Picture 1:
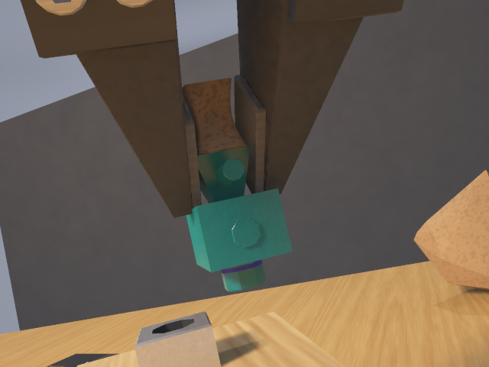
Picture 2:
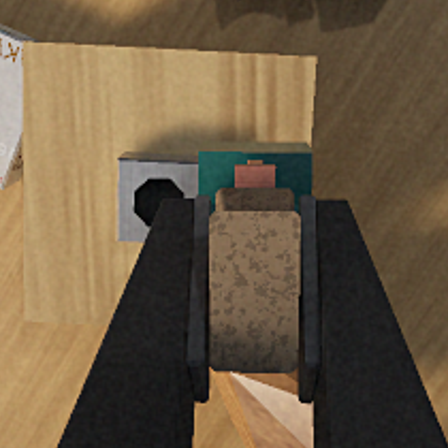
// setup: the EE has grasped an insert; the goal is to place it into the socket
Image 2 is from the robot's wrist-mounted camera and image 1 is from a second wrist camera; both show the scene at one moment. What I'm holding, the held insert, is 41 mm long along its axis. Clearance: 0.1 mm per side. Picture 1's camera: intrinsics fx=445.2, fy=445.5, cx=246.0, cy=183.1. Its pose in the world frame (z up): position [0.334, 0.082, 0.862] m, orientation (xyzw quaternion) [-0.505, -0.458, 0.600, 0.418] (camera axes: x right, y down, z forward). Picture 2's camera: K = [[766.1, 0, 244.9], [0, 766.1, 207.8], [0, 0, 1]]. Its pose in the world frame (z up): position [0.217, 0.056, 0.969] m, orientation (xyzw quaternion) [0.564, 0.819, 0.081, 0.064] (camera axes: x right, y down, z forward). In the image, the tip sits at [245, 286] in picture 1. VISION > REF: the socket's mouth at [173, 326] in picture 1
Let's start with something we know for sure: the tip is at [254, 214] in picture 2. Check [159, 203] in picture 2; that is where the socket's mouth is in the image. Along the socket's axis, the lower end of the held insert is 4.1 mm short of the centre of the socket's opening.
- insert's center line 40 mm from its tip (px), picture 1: [203, 101]
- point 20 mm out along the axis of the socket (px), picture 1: [152, 228]
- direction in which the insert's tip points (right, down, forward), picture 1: [0.22, 0.97, -0.07]
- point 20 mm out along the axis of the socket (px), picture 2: [141, 231]
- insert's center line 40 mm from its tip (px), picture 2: [254, 290]
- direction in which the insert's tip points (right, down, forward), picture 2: [0.01, -0.20, 0.98]
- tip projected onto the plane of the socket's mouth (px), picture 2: [254, 208]
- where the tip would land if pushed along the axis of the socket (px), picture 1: [250, 305]

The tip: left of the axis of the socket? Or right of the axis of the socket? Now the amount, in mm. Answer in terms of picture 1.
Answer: right, 16.0 mm
